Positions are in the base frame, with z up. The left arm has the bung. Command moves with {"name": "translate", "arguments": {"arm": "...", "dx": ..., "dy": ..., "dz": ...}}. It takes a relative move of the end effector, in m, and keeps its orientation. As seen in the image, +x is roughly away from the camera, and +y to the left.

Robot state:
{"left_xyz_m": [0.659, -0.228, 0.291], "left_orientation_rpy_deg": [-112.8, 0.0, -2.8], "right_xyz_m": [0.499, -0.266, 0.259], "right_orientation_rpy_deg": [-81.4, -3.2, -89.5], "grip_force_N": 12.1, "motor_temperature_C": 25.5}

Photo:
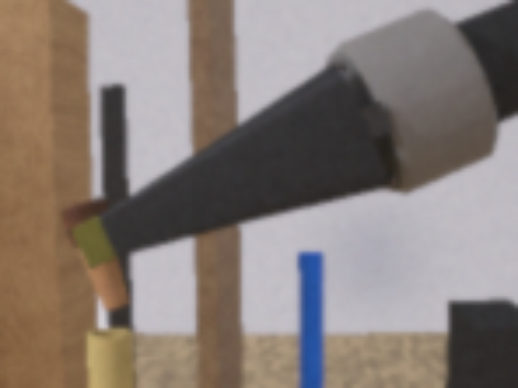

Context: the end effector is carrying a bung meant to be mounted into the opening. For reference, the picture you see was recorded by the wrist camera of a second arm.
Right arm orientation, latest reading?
[-81.4, -3.2, -89.5]
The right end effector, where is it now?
[0.499, -0.266, 0.259]
